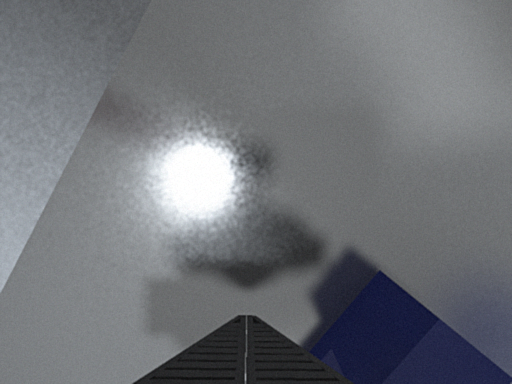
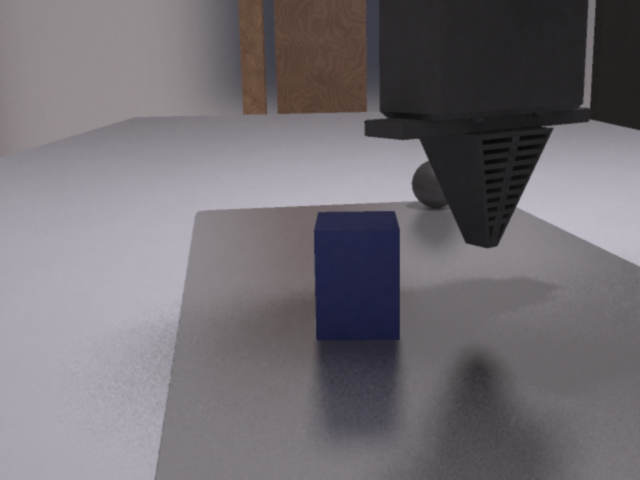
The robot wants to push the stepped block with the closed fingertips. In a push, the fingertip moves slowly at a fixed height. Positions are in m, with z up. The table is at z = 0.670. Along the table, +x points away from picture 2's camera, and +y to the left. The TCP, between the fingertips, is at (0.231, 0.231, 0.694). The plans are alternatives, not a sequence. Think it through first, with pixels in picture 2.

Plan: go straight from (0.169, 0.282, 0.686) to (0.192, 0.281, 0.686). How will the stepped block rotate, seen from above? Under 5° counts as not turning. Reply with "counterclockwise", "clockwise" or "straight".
Center of mass: (357, 270)
Path: (360, 314) to (361, 294)
Looking along the push, its line passes 0.002 m right of the center of mass.
That leaves almost no lever to turn it.
Answer: straight

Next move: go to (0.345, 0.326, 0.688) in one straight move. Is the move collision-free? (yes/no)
Path of the gripper's tip: (481, 244) to (264, 210)
Height above the table: 0.024 m to 0.018 m
Nothing is in the way.
Answer: yes

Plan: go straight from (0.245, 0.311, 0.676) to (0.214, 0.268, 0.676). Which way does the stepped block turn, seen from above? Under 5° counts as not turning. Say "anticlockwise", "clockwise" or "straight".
Center of mass: (357, 270)
Path: (282, 282) to (392, 302)
Looking along the push, its line passes 0.007 m right of the center of mass.
Pushing on the right turns it counterclockwise.
Answer: anticlockwise

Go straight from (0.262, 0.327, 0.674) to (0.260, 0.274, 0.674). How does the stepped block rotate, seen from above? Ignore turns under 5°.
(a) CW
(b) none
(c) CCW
Center of mass: (357, 270)
Path: (250, 275) to (369, 274)
Looking along the push, its line passes 0.029 m left of the center of mass.
Pushing on the left turns it clockwise.
Answer: a

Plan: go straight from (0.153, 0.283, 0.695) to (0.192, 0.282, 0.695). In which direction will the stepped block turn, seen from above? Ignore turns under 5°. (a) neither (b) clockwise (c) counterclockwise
Center of mass: (357, 270)
Path: (359, 301) to (358, 269)
The line of the push goes through the center of mass.
That leaves almost no lever to turn it.
Answer: a

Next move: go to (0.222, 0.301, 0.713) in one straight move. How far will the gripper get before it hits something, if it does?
Path of the gripper's tip: (481, 244) to (305, 204)
Height above the table: 0.024 m to 0.043 m
After 0.033 m, a finger hits the stepped block at (394, 211).
Answer: About 0.033 m

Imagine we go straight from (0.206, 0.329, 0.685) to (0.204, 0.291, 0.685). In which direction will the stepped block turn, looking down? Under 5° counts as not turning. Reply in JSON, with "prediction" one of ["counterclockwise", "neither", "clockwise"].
Center of mass: (357, 270)
Path: (230, 288) to (332, 287)
Looking along the push, its line passes 0.027 m right of the center of mass.
Pushing on the right turns it counterclockwise.
Answer: {"prediction": "counterclockwise"}

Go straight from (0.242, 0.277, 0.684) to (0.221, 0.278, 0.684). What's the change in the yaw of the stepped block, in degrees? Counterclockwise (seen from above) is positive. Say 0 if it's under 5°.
Center of mass: (357, 270)
Path: (364, 263) to (365, 277)
Looking along the push, its line passes 0.003 m left of the center of mass.
That leaves almost no lever to turn it.
Answer: 0
